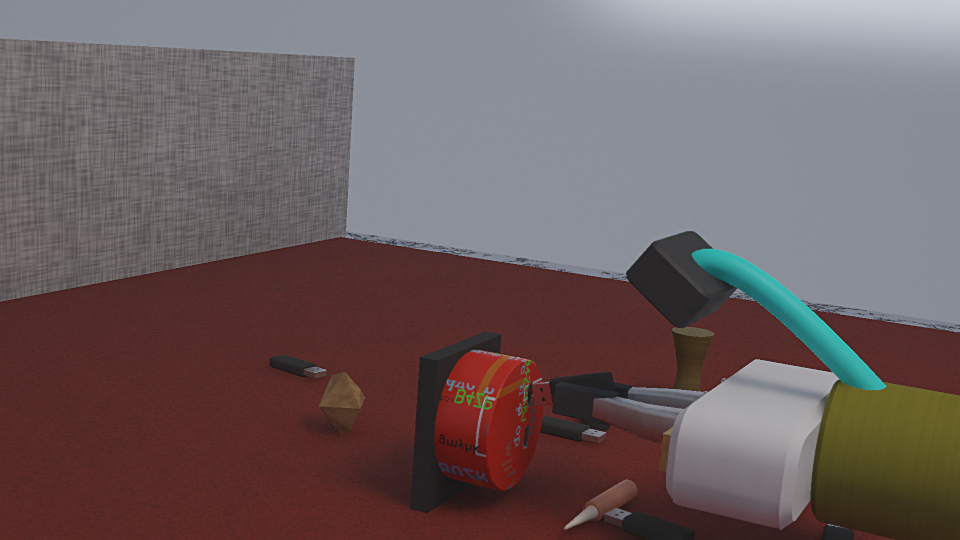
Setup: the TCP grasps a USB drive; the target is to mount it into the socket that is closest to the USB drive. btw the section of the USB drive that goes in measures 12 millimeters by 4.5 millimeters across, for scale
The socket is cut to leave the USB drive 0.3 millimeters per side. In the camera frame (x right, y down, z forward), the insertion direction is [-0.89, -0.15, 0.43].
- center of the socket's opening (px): [529, 395]
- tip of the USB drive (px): [535, 394]
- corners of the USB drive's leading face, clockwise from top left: [531, 384], [535, 383], [539, 404], [535, 406]
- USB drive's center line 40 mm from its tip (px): [599, 387]
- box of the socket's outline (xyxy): [526, 383, 532, 407]
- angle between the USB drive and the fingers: 19°
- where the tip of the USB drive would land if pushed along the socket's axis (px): [529, 393]

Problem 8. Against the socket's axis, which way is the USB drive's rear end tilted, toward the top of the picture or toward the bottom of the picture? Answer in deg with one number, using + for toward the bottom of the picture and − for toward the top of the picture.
-15

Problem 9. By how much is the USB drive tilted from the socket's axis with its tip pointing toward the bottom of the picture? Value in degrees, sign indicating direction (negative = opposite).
15

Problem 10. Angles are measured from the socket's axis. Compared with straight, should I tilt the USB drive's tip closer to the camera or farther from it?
Closer to the camera.

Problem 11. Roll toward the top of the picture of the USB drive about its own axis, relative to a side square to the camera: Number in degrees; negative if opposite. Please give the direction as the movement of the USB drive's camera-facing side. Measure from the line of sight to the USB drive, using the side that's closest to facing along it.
-8
